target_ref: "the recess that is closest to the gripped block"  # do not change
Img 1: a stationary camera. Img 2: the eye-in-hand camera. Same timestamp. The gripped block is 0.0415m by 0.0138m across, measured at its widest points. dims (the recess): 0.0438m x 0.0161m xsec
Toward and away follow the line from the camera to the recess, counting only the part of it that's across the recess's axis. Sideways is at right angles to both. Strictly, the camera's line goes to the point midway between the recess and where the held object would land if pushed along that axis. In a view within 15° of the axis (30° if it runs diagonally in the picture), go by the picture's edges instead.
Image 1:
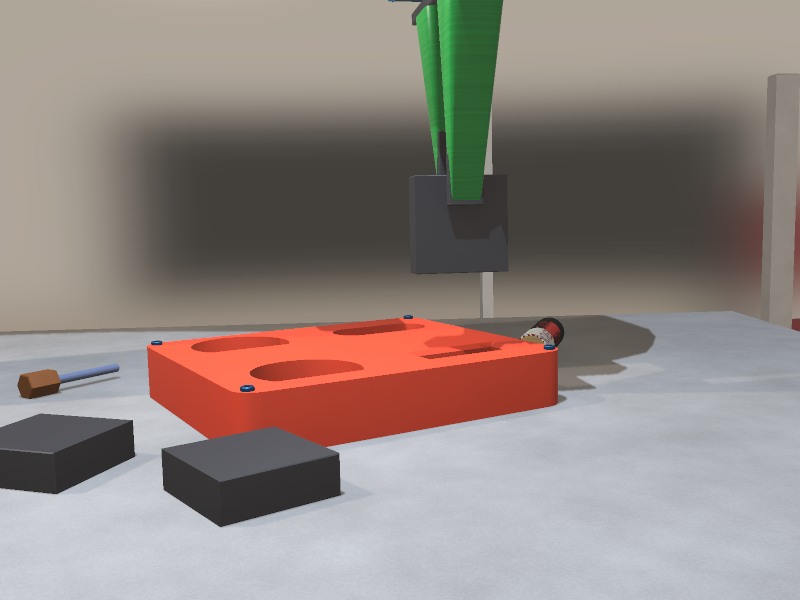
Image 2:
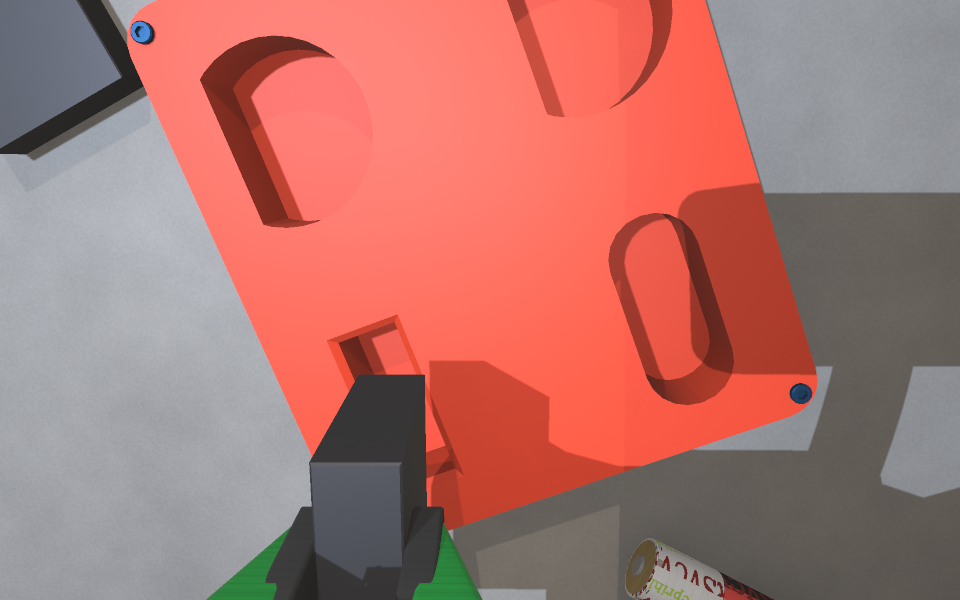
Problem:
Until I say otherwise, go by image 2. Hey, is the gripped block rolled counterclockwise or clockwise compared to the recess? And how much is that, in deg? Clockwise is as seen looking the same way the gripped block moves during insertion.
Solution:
21 deg clockwise

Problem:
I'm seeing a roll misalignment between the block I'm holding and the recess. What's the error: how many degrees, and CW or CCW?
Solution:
21° CW

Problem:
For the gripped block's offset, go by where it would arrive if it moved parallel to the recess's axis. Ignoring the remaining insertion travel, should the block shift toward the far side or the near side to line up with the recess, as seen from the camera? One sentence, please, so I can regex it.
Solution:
It should shift toward the far side.

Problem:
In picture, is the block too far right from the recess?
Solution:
Yes

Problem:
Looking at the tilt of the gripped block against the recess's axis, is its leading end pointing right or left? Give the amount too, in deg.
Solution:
2 deg left

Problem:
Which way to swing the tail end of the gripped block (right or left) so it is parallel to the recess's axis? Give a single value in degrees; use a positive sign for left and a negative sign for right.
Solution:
+2
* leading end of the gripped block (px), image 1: (459, 272)
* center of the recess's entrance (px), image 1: (462, 349)
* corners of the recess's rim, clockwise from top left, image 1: (411, 352), (491, 342), (512, 347), (431, 358)
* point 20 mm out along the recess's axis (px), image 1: (462, 305)
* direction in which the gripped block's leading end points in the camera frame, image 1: [0.02, 1.00, 0.09]
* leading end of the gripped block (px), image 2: (394, 466)
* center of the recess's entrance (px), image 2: (396, 409)
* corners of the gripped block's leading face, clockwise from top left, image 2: (358, 374), (424, 374), (427, 553), (365, 553)
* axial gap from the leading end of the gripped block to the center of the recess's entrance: 35 mm
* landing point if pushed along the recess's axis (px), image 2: (414, 409)
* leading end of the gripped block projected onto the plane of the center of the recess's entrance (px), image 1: (460, 348)
